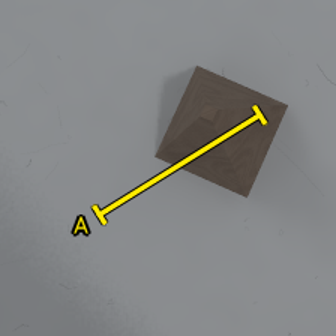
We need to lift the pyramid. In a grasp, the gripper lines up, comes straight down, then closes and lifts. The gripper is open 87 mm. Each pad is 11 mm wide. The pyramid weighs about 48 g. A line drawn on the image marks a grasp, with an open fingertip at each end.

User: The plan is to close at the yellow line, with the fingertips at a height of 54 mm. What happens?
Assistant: A finger catches its edge, and pushes it aside.
